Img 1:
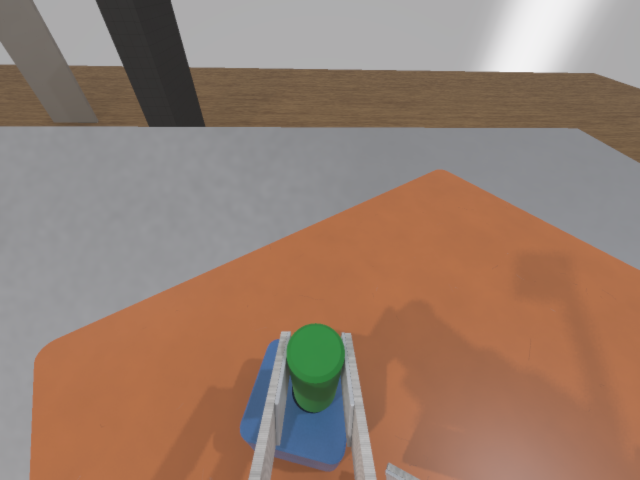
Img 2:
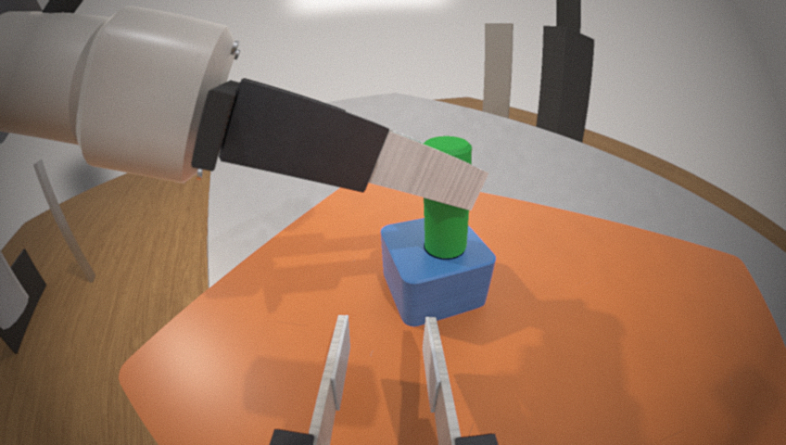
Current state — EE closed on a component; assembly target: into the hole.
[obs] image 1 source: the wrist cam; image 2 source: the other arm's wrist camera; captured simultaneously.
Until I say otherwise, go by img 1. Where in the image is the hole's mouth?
[312, 388]
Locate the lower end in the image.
[314, 388]
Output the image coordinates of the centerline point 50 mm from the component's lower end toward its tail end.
[315, 362]
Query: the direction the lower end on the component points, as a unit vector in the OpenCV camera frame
[-0.02, 0.67, 0.74]
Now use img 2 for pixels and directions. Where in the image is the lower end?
[445, 246]
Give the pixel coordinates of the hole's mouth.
[444, 246]
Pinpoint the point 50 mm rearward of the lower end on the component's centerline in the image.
[446, 173]
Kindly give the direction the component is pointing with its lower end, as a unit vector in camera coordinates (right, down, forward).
[0.09, 0.83, 0.55]
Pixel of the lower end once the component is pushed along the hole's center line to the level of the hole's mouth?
[445, 247]
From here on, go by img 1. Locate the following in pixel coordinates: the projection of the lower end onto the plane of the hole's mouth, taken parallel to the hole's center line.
[314, 388]
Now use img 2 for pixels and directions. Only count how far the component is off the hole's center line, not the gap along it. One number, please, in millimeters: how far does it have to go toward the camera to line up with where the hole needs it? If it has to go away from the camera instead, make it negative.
-0.9 mm
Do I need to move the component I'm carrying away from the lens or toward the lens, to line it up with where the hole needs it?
I need to move it away from the lens.
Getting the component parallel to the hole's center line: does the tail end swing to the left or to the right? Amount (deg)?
Right, 3°
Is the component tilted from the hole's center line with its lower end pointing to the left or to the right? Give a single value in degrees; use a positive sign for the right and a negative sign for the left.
+3
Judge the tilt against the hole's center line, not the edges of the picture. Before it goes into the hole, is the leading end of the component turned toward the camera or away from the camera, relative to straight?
away
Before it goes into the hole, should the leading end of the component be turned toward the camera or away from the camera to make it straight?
toward
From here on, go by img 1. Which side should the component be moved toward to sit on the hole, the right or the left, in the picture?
left
